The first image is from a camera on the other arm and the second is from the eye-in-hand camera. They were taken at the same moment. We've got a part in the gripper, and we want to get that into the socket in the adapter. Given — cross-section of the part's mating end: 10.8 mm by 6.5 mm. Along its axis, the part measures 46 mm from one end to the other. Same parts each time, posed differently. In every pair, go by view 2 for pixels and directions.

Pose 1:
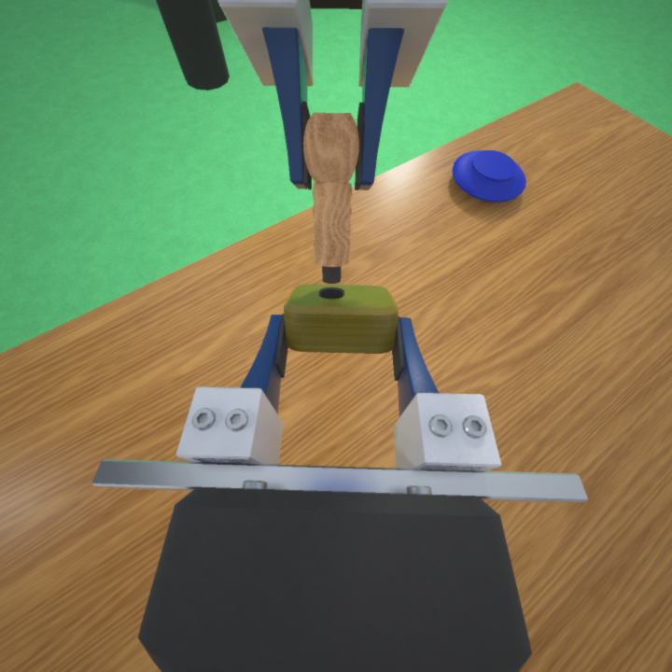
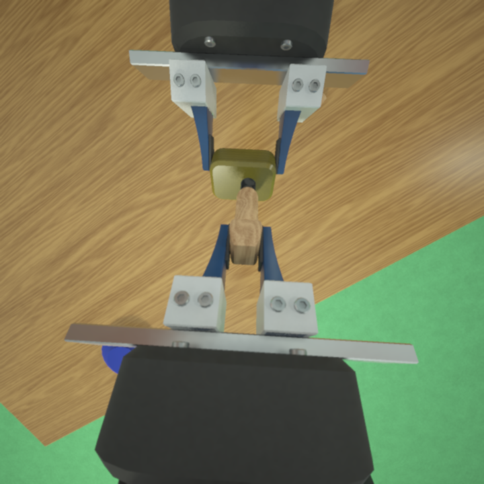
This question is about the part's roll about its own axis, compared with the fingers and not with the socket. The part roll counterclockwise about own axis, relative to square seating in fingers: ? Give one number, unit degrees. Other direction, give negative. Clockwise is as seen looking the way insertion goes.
0
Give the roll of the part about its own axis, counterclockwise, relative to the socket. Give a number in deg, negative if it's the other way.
0
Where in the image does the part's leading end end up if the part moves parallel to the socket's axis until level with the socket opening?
(248, 187)
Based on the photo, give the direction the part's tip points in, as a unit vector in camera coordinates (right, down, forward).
[0.05, -0.79, 0.61]

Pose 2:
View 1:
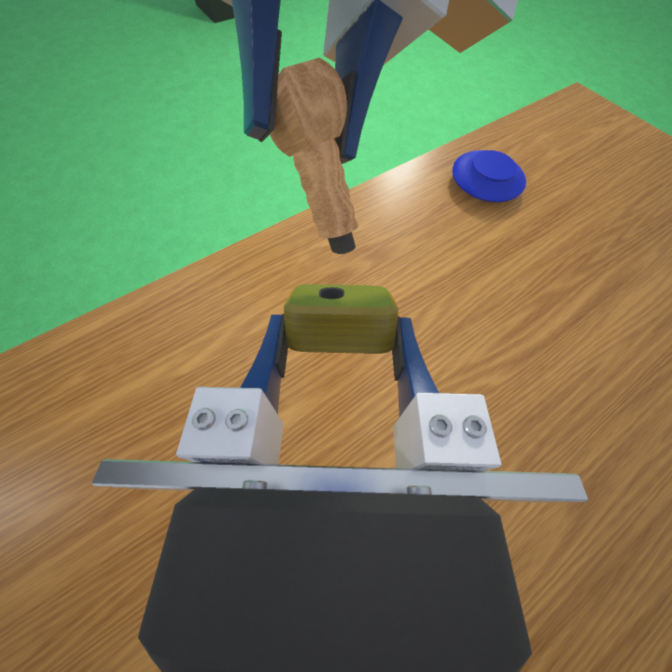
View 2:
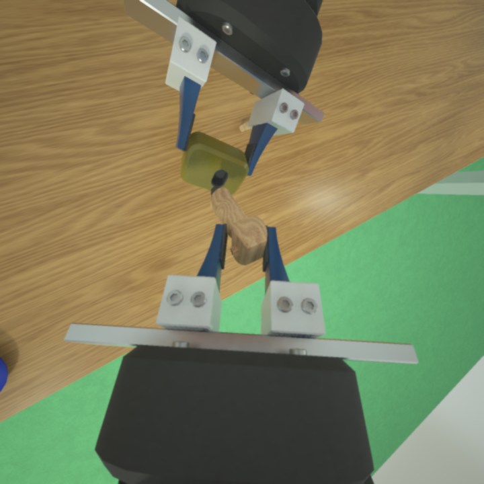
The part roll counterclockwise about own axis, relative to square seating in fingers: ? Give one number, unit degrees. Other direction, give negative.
-1
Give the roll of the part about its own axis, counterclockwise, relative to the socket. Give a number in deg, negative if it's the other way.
28
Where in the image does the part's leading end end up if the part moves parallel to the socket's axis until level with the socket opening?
(213, 176)
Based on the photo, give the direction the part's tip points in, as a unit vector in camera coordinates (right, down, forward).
[-0.47, -0.74, 0.48]

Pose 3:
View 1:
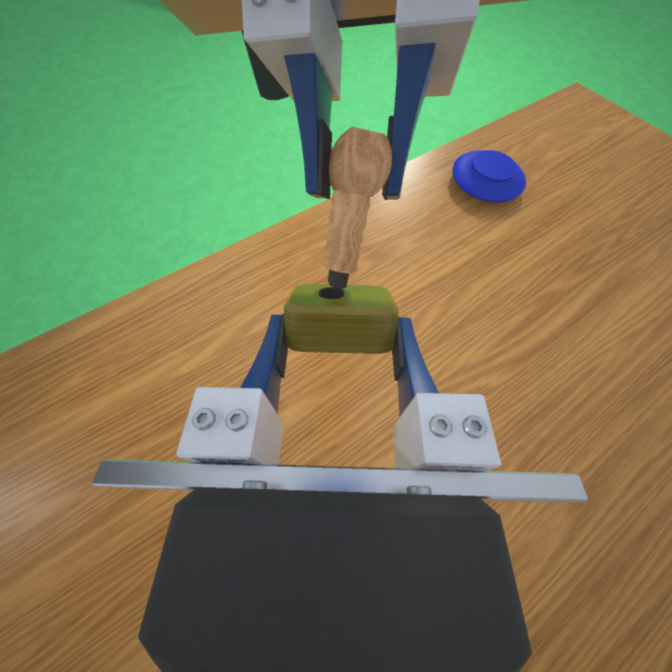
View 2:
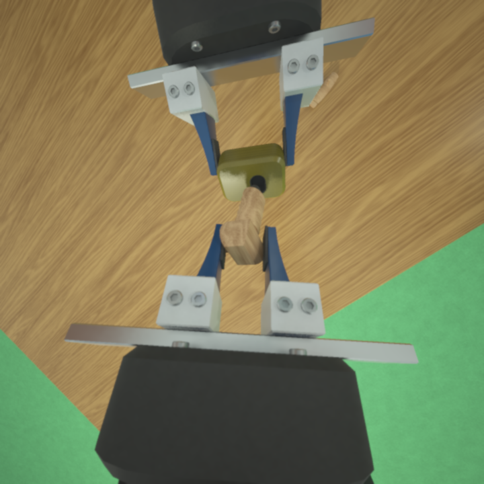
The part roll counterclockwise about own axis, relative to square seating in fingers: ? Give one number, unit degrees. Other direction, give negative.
23
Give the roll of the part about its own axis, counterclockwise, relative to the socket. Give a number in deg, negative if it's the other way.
11
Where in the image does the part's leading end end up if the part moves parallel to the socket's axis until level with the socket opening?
(255, 189)
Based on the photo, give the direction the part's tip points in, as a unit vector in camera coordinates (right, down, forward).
[0.19, -0.79, 0.58]

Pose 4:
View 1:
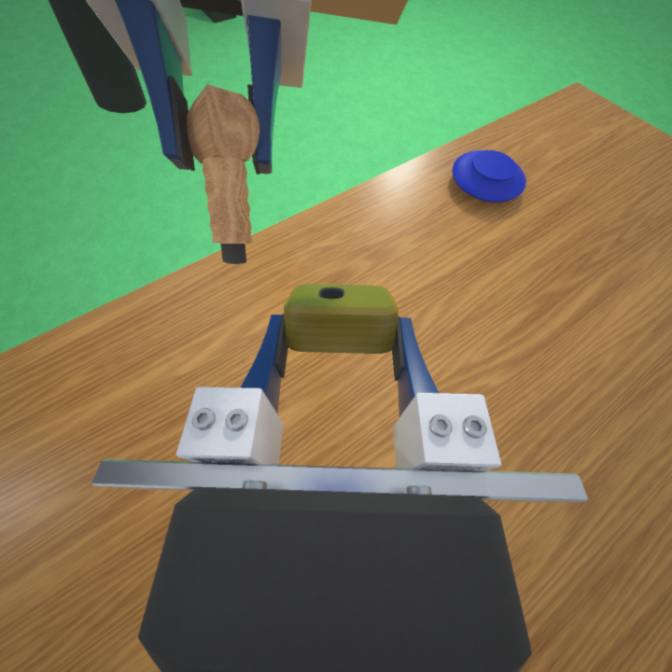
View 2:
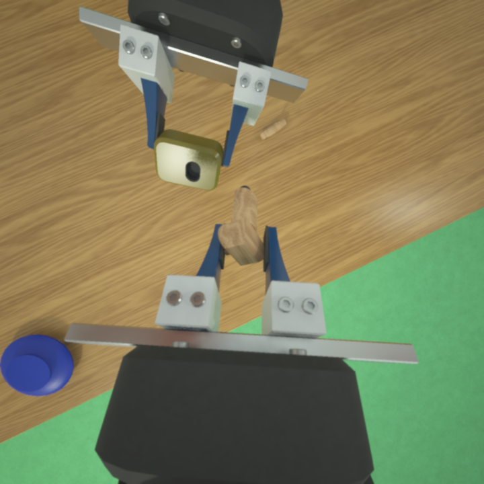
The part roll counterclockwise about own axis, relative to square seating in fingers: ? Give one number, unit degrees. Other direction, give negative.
28
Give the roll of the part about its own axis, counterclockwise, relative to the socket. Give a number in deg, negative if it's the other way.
39
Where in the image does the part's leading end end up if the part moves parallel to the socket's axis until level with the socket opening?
(246, 183)
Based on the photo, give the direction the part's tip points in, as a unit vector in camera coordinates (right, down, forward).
[0.05, -0.79, 0.61]

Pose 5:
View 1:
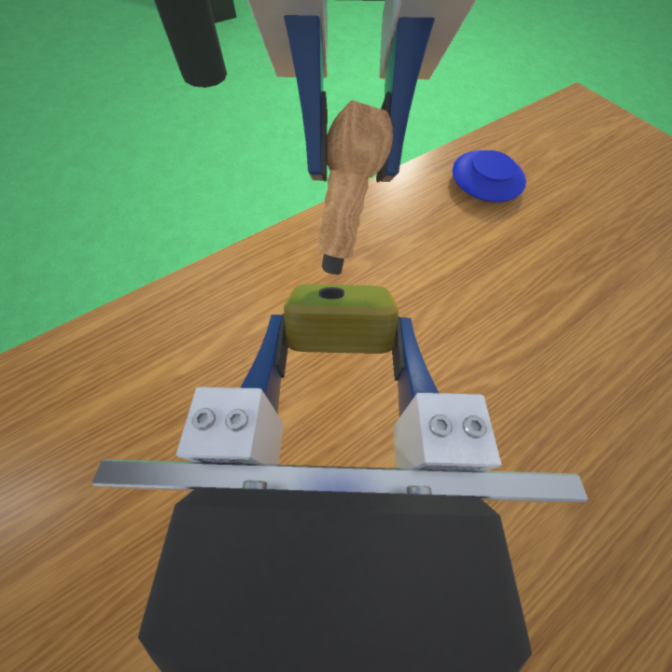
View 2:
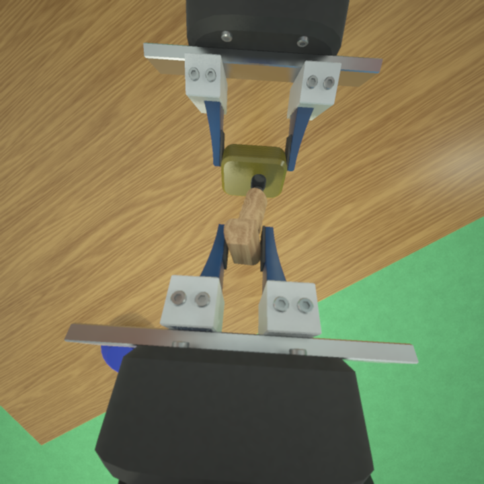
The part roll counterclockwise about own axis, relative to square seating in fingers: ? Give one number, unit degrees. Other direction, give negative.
11
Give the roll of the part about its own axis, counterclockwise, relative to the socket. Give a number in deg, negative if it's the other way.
12
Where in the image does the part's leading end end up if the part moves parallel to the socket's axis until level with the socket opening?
(258, 185)
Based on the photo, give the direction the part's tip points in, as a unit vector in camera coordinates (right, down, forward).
[0.23, -0.76, 0.61]

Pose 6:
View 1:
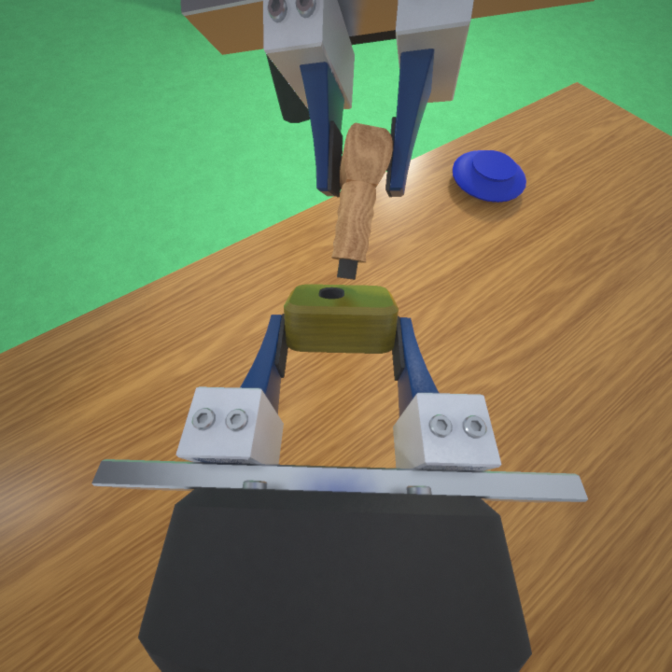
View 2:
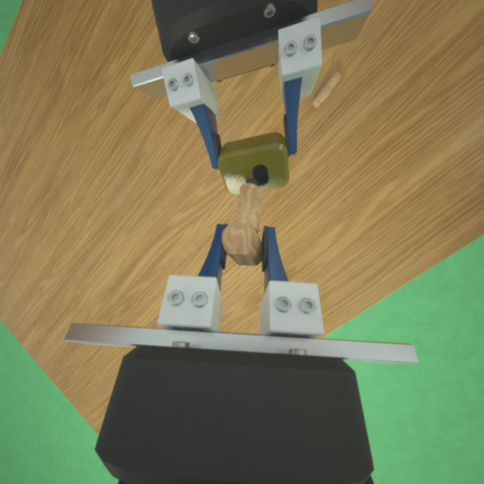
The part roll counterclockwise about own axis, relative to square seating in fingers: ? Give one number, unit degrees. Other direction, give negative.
19
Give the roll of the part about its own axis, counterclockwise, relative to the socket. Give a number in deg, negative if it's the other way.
3
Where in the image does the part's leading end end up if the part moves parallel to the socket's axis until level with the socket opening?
(252, 179)
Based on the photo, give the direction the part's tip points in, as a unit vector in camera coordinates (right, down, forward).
[0.12, -0.90, 0.41]
